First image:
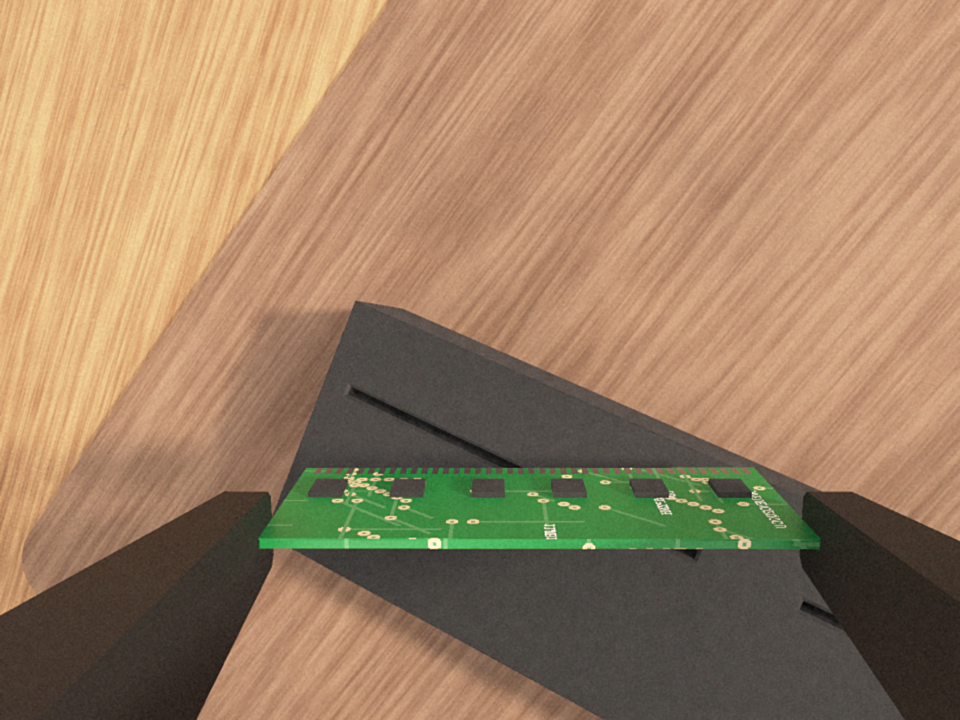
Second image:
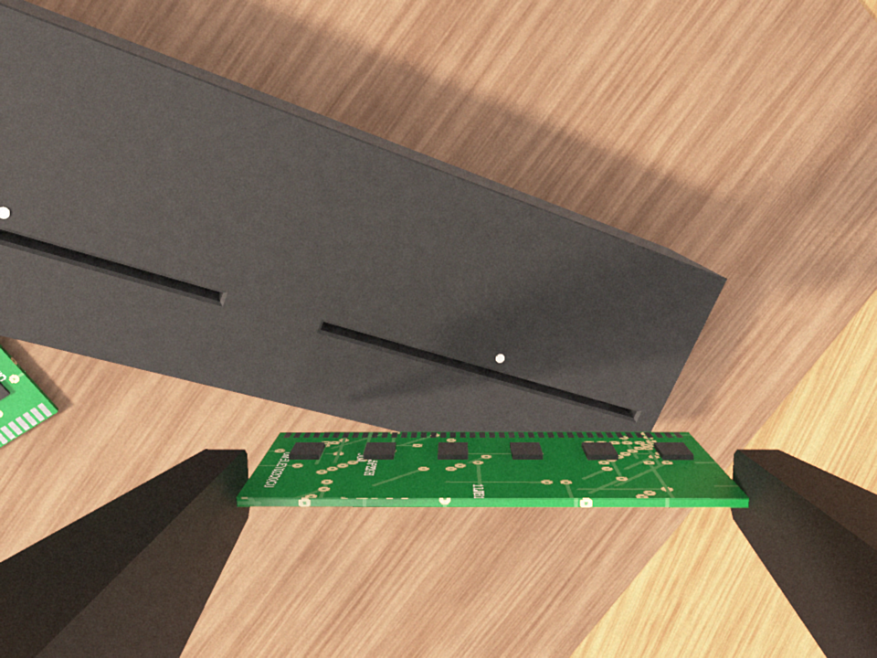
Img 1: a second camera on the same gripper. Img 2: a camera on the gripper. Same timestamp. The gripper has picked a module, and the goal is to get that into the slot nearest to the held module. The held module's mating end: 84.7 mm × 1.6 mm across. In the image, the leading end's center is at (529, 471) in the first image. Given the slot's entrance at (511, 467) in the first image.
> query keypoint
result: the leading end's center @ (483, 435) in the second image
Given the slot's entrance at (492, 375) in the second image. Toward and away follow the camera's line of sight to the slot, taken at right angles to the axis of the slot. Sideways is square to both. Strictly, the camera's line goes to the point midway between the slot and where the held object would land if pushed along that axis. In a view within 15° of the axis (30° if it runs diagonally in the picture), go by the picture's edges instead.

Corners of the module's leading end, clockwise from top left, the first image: (317, 467), (743, 467), (742, 475), (317, 475)
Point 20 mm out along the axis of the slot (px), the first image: (483, 478)
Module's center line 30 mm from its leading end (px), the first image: (536, 528)
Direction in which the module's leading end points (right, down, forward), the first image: [0.02, -0.18, 0.98]
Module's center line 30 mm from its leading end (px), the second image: (489, 488)
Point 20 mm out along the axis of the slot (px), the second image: (523, 412)
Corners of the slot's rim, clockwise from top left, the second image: (331, 324), (633, 411), (629, 417), (328, 333)
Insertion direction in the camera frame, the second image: [-0.27, -0.35, 0.89]
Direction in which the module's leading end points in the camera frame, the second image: [0.02, -0.18, 0.98]
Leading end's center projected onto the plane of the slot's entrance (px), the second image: (451, 387)
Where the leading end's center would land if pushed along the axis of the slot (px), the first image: (557, 460)
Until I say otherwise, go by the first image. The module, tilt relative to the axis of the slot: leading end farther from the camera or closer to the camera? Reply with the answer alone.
Farther
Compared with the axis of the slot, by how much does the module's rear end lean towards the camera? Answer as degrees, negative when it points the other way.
11
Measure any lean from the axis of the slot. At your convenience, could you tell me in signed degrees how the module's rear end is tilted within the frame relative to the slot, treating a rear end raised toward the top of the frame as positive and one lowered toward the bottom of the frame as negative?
-17°
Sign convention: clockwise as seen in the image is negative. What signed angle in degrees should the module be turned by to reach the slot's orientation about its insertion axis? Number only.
-22
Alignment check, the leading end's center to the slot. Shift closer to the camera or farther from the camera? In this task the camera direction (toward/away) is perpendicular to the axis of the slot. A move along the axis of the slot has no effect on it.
Farther
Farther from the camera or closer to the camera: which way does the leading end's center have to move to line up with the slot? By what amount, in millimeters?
Farther, 10 mm
